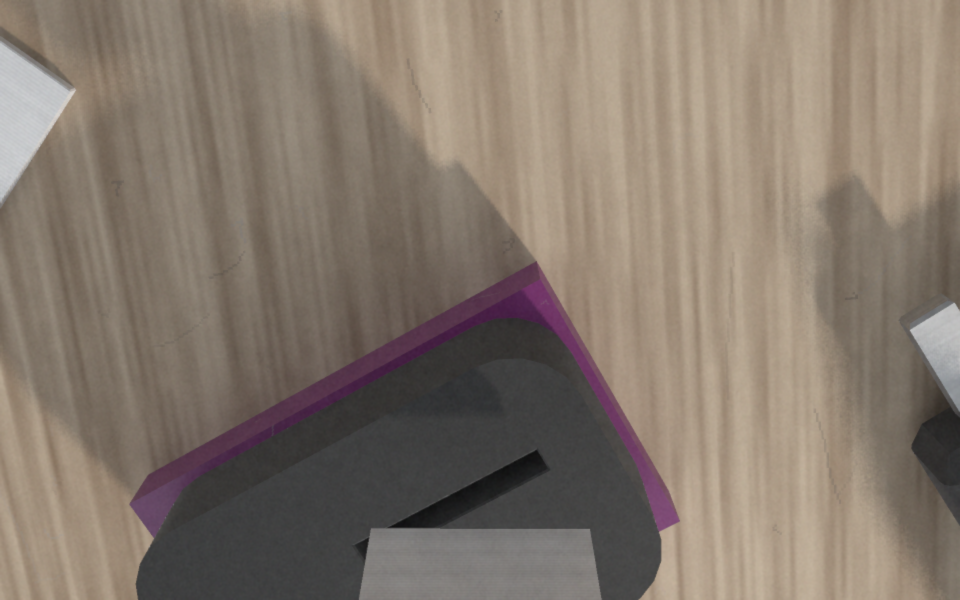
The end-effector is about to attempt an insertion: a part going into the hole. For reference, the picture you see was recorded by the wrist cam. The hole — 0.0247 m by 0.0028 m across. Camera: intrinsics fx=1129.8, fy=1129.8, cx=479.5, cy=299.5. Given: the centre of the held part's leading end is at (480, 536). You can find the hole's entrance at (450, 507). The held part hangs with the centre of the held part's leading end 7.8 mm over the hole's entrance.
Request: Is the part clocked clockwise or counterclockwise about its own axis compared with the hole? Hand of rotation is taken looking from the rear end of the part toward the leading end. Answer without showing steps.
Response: Clockwise

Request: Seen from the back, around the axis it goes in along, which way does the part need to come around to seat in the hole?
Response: Counterclockwise

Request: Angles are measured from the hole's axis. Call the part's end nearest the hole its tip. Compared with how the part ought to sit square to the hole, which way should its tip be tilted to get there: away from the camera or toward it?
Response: Away from the camera

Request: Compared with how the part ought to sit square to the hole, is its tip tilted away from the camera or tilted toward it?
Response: Toward it

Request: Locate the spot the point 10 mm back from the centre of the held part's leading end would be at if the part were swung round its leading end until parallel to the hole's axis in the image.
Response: (480, 583)

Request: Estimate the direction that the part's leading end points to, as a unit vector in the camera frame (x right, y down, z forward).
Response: [0.00, -0.35, 0.94]

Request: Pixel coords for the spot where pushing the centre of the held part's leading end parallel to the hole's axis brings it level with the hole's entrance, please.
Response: (480, 503)

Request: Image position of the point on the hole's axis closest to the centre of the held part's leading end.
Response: (448, 540)

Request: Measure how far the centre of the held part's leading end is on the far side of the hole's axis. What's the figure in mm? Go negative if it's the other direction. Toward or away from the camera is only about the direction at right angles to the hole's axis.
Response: -0.6

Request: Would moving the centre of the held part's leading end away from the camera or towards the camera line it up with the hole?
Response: Away

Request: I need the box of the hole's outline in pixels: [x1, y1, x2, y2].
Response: [354, 450, 548, 563]

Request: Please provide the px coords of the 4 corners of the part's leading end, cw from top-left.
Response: (371, 527), (589, 527), (589, 544), (371, 544)

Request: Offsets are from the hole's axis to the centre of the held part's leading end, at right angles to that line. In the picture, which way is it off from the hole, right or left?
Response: right

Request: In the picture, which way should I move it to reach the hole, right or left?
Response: left
